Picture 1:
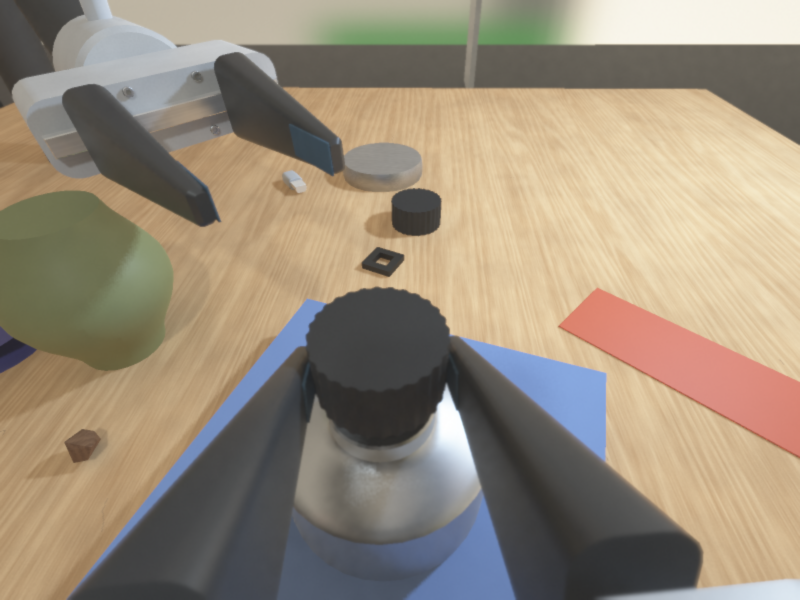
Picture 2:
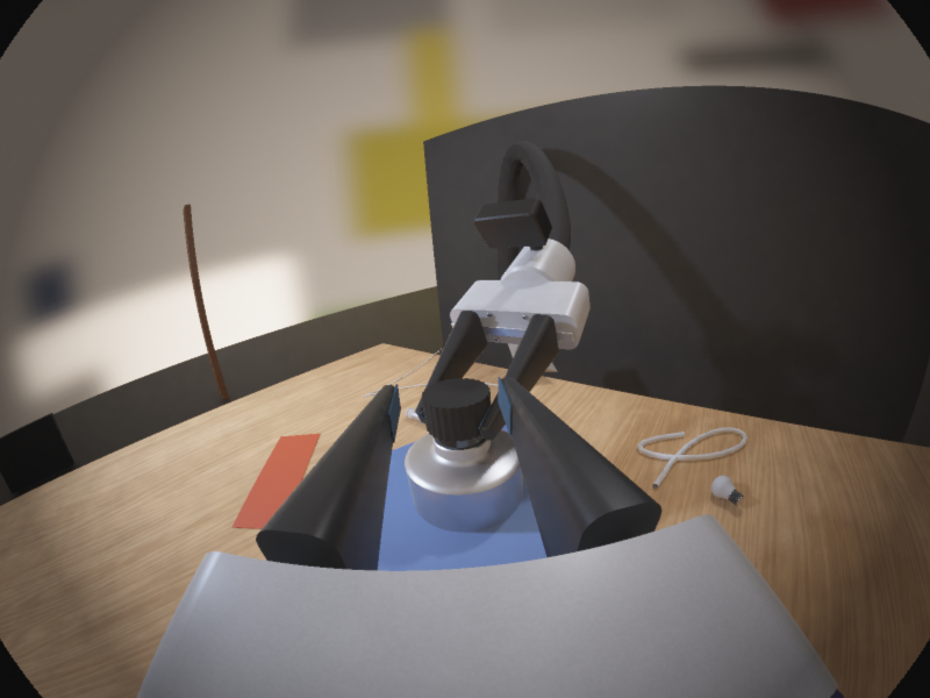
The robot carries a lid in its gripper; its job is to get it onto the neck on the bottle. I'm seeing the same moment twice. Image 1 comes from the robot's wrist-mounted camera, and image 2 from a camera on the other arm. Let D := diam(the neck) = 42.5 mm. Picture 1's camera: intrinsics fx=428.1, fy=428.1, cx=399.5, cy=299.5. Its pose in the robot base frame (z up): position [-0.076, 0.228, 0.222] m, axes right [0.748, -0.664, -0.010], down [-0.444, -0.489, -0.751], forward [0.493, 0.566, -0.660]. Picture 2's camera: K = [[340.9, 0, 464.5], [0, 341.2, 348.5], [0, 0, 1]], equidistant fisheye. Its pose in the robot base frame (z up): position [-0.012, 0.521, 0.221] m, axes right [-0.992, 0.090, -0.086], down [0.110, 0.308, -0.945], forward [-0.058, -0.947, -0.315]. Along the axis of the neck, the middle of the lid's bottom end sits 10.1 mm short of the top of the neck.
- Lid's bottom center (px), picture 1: (381, 380)
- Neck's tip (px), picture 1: (381, 398)
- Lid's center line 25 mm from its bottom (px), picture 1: (378, 333)
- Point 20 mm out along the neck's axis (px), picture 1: (379, 364)
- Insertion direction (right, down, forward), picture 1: [0.01, 0.75, 0.66]
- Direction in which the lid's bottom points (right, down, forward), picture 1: [0.01, 0.75, 0.66]
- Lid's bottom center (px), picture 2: (459, 423)
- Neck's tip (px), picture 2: (461, 434)
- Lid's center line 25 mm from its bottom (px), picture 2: (455, 392)
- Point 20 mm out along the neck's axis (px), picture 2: (458, 410)
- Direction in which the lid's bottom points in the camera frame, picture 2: [0.09, 0.95, 0.31]
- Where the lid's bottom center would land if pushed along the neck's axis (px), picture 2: (460, 434)
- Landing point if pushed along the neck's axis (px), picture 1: (382, 396)
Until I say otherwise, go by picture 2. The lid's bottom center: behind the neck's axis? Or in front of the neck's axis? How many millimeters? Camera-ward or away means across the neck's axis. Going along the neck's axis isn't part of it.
In front, 0.5 mm
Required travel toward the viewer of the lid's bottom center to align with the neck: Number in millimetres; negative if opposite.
-0.5
